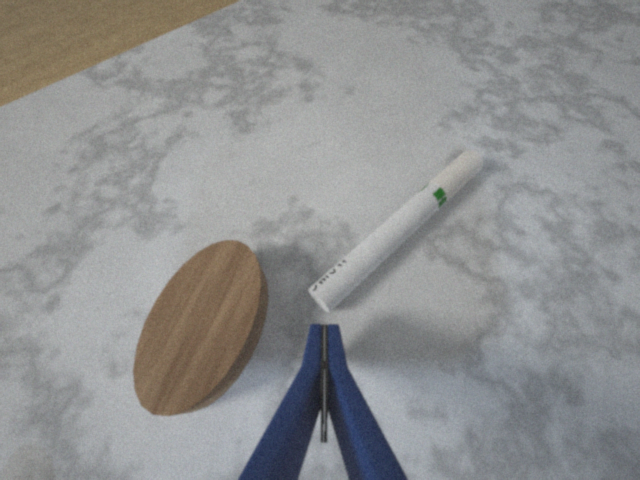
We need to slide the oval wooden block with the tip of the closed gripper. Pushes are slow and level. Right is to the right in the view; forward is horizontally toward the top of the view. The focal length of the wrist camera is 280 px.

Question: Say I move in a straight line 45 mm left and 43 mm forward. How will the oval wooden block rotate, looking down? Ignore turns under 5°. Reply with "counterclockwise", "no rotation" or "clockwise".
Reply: counterclockwise

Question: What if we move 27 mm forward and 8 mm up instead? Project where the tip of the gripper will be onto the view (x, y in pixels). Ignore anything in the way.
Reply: (324, 282)

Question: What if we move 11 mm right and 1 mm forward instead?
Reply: (348, 342)
